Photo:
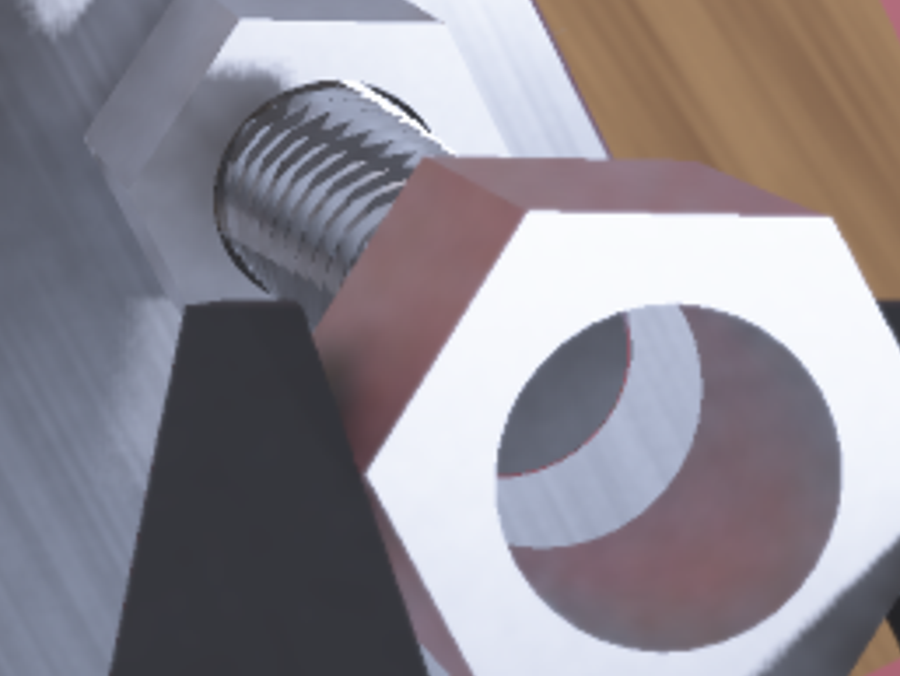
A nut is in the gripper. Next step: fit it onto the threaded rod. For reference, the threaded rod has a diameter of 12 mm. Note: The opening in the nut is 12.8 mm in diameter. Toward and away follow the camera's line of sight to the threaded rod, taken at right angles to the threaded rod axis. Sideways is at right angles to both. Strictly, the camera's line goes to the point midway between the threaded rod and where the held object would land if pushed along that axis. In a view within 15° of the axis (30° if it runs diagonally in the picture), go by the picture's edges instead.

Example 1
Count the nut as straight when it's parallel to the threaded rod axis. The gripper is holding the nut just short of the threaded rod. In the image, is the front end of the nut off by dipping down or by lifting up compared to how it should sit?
down
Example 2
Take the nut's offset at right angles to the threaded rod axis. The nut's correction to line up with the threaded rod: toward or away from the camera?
Away
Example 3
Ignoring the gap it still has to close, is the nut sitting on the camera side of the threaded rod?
Yes
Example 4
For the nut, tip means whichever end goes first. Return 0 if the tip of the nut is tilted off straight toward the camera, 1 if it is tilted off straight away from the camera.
1
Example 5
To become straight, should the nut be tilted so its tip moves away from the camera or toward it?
It should be tilted so its tip moves toward the camera.
